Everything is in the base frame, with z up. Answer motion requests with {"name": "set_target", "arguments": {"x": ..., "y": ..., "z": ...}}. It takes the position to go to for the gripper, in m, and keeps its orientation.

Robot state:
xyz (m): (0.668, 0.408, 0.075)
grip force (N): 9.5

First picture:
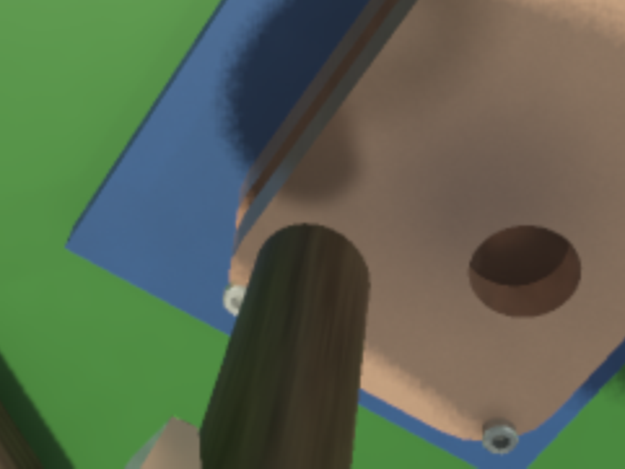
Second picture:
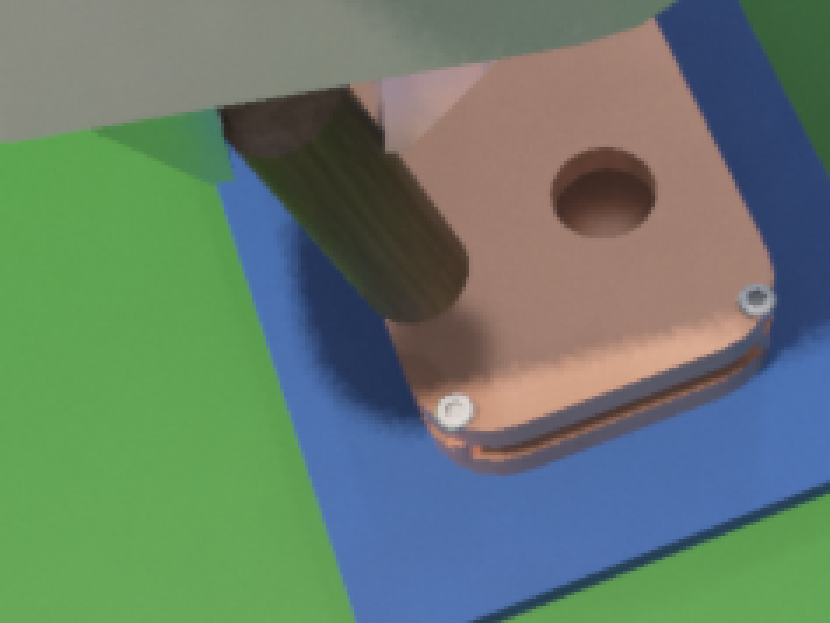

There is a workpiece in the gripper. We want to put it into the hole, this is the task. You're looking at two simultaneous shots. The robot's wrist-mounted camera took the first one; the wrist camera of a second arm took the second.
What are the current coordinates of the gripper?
(0.668, 0.408, 0.075)
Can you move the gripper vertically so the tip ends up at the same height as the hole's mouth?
{"name": "set_target", "arguments": {"x": 0.668, "y": 0.408, "z": 0.064}}
